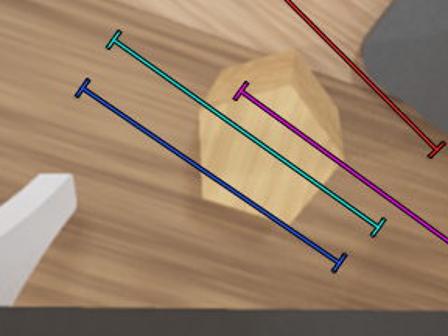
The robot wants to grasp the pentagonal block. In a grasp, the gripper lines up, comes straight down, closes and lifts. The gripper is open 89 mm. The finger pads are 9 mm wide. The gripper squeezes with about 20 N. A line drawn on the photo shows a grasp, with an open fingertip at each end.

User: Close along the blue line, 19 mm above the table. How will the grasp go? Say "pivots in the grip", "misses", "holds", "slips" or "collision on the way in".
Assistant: slips
